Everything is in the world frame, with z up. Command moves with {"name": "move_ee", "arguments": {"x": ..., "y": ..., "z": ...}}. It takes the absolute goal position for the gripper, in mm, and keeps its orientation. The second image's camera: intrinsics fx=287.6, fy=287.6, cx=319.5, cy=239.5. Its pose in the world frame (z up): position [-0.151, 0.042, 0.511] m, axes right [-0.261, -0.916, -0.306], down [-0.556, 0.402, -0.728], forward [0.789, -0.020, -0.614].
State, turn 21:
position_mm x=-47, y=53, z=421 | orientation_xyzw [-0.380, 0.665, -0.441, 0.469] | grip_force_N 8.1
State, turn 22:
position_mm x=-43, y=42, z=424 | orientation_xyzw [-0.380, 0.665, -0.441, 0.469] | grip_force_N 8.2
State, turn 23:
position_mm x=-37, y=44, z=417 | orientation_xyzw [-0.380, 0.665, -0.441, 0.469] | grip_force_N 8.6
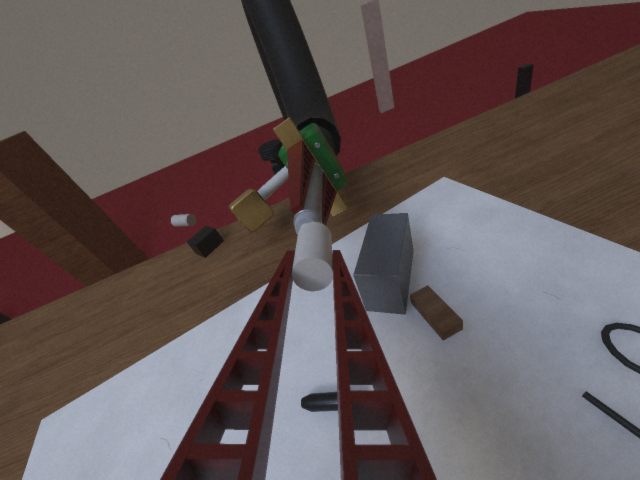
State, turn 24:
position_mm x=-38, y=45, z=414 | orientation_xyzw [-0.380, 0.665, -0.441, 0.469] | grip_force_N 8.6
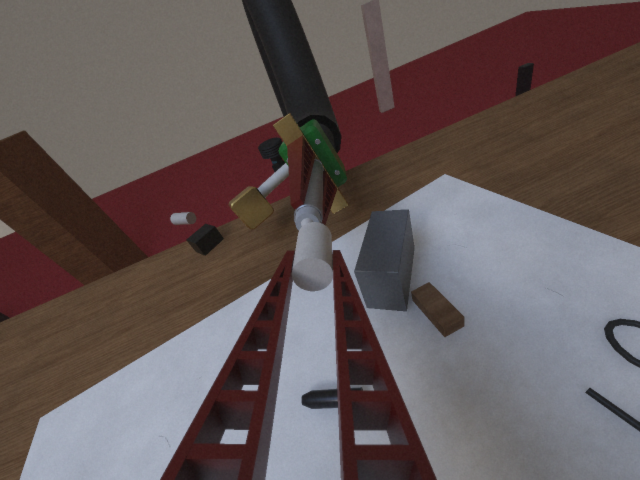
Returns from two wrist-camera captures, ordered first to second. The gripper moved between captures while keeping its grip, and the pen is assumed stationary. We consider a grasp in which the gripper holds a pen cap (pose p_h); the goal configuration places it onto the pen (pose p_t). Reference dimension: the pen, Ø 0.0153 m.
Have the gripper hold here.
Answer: {"name": "move_ee", "arguments": {"x": -38, "y": 45, "z": 414}}
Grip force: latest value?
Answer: 8.6 N
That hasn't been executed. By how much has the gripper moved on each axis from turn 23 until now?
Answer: x=-1, y=1, z=-3
